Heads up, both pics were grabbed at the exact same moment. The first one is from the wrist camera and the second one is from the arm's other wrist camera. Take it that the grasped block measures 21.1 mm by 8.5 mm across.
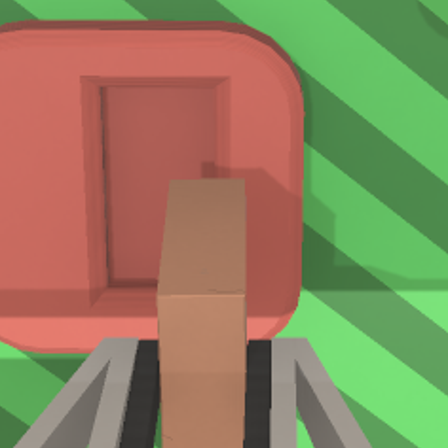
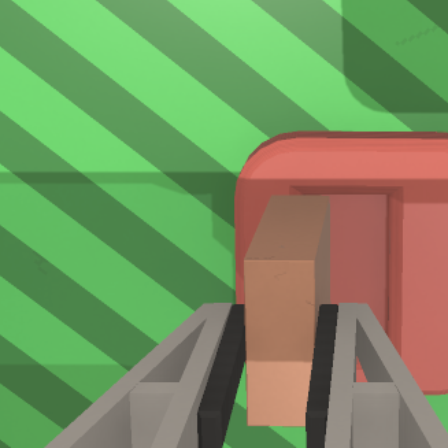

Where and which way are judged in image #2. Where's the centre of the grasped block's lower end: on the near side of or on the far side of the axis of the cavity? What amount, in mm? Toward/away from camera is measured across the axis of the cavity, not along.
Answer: near side, 4.3 mm
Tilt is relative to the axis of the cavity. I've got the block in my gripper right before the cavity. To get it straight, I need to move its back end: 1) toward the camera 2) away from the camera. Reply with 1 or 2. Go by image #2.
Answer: 2
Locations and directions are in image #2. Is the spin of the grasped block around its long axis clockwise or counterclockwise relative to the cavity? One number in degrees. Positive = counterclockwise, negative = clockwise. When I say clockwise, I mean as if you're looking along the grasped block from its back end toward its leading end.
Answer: 0
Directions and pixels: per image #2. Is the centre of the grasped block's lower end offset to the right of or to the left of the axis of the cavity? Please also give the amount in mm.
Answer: left, 6.9 mm
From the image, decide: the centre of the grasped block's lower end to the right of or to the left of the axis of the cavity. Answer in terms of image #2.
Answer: left
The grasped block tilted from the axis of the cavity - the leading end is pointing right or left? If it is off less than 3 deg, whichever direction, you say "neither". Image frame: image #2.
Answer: neither
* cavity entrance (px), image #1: [158, 196]
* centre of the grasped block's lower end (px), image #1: [209, 262]
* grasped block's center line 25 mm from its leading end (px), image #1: [204, 372]
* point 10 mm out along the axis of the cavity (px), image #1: [151, 230]
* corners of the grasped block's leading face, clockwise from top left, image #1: [169, 178], [245, 178], [246, 342], [175, 342]
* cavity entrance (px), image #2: [346, 279]
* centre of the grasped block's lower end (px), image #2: [301, 265]
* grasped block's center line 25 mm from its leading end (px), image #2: [283, 333]
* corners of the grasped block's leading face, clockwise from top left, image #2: [271, 194], [329, 195], [330, 333], [273, 333]
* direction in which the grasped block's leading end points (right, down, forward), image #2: [0.02, -0.17, 0.99]
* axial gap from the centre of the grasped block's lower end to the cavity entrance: 7.4 mm
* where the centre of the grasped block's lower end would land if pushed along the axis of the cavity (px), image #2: [304, 247]
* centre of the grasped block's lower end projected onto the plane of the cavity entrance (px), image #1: [211, 236]
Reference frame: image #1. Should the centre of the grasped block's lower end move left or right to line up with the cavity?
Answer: left
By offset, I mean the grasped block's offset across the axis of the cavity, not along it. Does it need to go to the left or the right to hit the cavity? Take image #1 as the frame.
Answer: left
